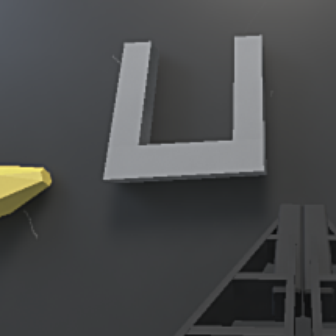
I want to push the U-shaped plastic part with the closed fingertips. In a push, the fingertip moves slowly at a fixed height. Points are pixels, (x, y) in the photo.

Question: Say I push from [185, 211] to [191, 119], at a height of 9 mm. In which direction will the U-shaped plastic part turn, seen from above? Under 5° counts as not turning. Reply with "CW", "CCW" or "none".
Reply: none
